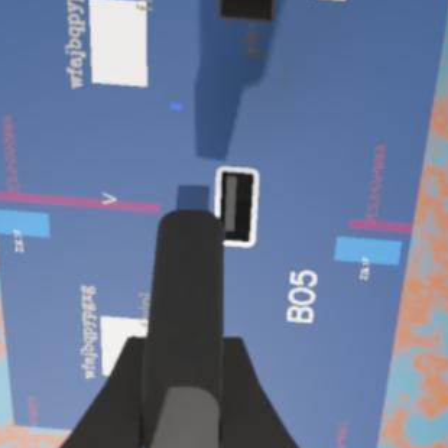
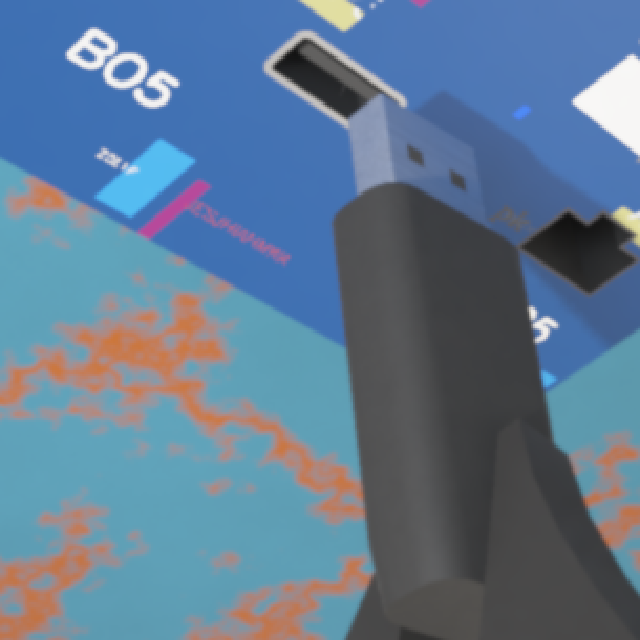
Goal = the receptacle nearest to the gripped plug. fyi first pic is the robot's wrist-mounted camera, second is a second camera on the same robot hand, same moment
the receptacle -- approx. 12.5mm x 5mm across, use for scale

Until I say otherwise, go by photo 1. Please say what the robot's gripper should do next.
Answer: Tilt the gripped plug's rear end 3.9° to the left and 3.7° further from the camera, pivoting on its tip. Shift the gripped plug 6 mm to the right and 2 mm further from the camera. Then slide it straight in.
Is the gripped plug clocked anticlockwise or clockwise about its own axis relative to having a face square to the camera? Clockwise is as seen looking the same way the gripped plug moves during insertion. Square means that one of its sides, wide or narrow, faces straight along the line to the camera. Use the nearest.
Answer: anticlockwise
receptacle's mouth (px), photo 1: (236, 207)
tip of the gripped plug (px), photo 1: (193, 221)
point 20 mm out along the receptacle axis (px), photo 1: (225, 284)
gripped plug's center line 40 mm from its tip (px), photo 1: (184, 393)
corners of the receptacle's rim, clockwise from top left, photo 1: (221, 170), (254, 172), (250, 242), (218, 240)
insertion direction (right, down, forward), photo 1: [0.07, -0.62, 0.78]
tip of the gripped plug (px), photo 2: (412, 133)
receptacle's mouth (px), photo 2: (336, 85)
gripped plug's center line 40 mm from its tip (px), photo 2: (468, 512)
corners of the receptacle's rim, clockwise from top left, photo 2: (268, 67), (305, 34), (401, 103), (365, 132)
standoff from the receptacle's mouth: 9 mm
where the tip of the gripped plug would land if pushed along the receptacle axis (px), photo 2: (399, 66)
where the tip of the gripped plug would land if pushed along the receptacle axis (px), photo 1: (200, 188)
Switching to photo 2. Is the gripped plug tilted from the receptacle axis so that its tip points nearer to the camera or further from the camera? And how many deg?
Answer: nearer, 5.2°
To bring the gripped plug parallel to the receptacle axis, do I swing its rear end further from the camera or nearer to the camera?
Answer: nearer
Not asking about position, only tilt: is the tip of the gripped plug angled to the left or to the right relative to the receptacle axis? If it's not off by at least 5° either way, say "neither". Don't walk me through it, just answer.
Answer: neither
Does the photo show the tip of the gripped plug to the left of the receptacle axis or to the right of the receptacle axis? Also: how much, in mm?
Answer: right, 6 mm
